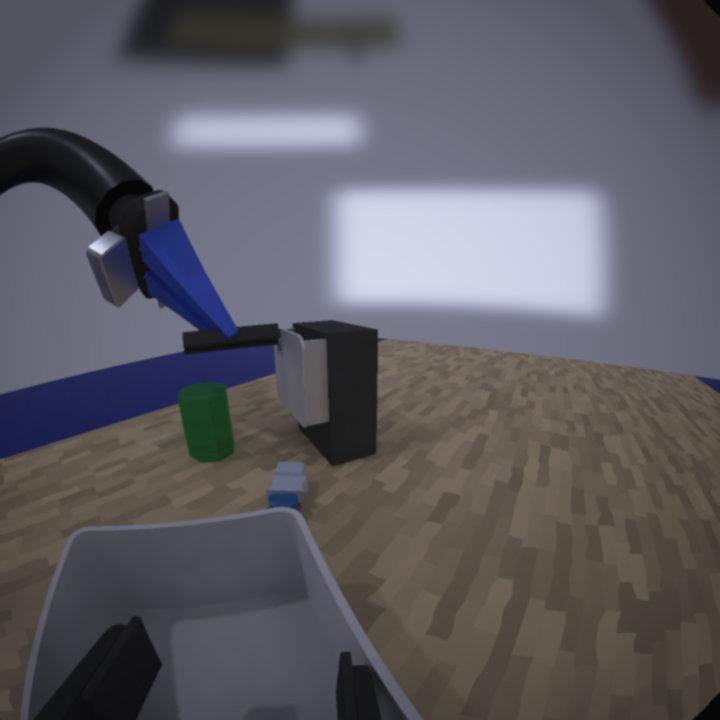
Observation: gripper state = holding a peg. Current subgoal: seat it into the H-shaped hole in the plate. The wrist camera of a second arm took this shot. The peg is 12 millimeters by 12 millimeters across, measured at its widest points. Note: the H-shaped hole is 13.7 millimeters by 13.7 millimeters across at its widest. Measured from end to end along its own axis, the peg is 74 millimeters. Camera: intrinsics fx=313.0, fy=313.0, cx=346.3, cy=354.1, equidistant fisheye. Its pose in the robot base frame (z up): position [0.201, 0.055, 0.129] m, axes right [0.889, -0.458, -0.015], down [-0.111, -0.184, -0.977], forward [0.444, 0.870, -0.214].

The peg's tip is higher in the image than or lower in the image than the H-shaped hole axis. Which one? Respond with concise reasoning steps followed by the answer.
Tip at (277, 333), H-shaped hole at (279, 347)
Gap along the axis ≈ 1.8 mm
Pushed straight in, it lands at (280, 333)
Its miss has a component of 14.1 px up in the image
Scale that way ≈ 1.26 px/mm
Offset = 14.1 / 1.26 = 11.2 mm
Answer: Higher
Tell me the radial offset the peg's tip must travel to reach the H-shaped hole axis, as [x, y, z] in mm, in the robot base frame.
[0.0, 4.7, -12.1]
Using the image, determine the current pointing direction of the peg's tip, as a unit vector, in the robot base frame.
[1.00, 0.01, 0.00]
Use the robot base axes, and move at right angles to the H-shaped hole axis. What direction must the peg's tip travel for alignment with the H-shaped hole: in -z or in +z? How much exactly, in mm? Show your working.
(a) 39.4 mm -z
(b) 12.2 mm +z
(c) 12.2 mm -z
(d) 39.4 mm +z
Move down in the image ≈ 11.2 mm, along [0.00, -0.17, -0.99]
Move away from the camera ≈ 6.6 mm, along [0.00, 0.99, -0.17]
z: 11.2 × -0.99 + 6.6 × -0.17 = -12.2 mm
Answer: c
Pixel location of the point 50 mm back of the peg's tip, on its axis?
(214, 340)
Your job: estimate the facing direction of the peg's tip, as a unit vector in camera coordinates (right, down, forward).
[0.88, -0.11, 0.45]
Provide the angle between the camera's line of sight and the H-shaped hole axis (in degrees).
76°
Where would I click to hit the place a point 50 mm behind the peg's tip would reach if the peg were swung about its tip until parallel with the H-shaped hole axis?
(214, 340)
